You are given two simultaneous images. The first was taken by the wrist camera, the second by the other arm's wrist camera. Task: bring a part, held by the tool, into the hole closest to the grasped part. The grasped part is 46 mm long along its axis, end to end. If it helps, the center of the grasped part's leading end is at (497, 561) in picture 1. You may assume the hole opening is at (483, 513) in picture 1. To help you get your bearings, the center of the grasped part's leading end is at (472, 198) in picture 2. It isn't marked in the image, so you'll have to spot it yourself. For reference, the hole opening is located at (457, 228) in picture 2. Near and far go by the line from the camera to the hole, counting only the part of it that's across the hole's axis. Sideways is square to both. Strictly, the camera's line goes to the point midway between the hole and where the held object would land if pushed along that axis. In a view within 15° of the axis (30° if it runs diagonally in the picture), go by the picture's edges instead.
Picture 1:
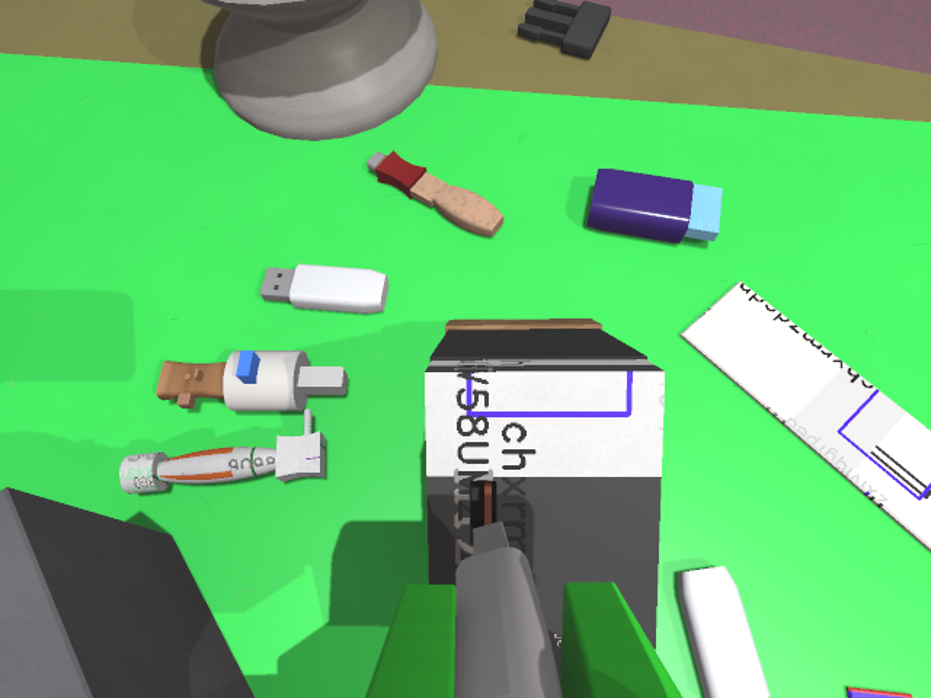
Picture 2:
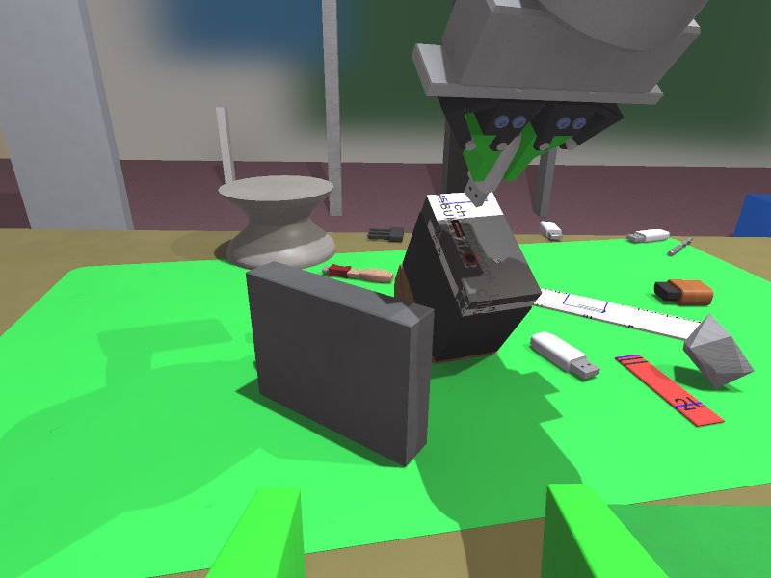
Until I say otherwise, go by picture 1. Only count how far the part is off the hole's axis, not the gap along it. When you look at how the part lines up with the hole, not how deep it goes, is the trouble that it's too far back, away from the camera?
No

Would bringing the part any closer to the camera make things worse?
Yes

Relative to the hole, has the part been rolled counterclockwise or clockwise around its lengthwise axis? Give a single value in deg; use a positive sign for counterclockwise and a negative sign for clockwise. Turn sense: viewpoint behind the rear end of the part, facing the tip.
15

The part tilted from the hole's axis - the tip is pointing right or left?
Left

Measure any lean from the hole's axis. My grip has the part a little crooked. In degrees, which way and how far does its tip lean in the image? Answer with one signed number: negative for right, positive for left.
3°

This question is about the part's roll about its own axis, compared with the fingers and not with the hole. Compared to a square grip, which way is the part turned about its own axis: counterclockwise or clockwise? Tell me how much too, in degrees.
Counterclockwise, 15 degrees

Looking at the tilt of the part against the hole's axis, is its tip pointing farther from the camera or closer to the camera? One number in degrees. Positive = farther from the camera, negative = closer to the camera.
0
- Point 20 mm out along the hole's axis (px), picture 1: (481, 566)
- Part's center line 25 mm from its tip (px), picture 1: (511, 673)
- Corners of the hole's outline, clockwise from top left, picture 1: (469, 480), (496, 480), (496, 545), (470, 545)
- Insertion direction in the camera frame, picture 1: [0.04, -0.14, 0.99]
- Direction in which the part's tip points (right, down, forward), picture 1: [0.00, -0.13, 0.99]
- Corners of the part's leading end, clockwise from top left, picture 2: (463, 191), (469, 190), (482, 205), (475, 207)
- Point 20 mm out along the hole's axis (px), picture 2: (468, 203)
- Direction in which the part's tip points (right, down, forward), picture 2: [-0.22, 0.55, 0.80]
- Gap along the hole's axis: 21 mm
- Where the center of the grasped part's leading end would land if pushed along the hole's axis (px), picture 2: (460, 225)
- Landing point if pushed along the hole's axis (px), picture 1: (496, 504)
